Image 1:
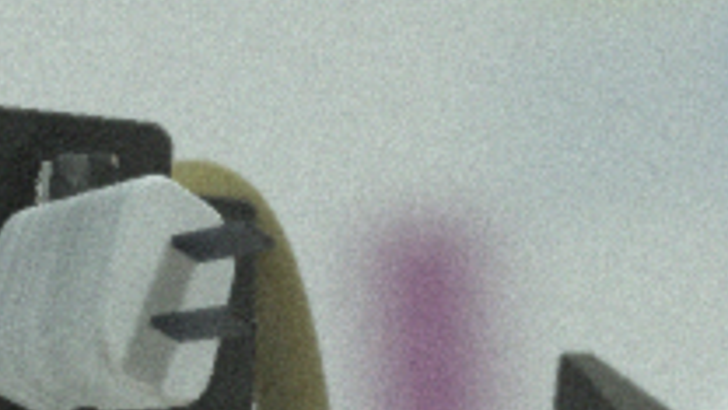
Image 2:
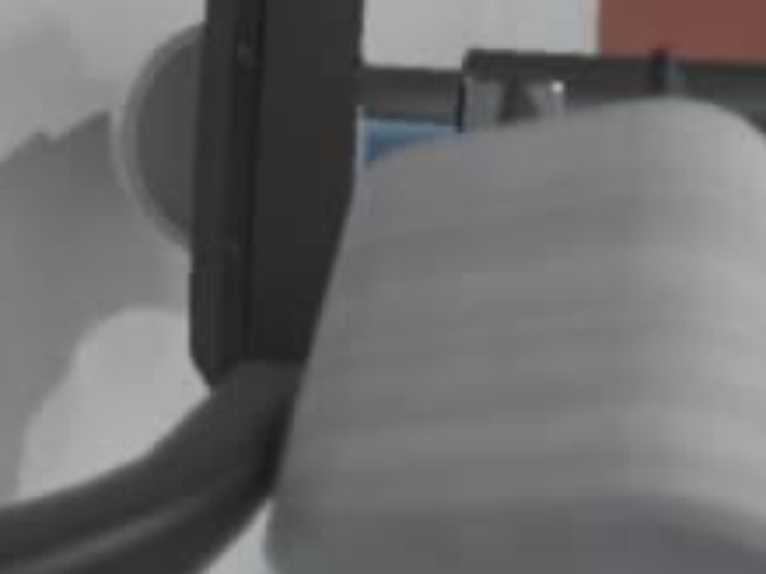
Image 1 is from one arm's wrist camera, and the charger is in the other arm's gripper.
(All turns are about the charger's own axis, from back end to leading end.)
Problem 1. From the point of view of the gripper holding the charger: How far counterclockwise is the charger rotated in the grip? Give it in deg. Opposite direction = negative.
14
